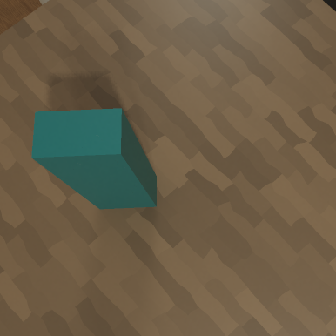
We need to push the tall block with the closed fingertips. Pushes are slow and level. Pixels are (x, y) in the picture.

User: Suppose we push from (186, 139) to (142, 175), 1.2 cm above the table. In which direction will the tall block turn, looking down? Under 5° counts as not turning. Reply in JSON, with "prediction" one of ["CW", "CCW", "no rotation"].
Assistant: {"prediction": "CW"}
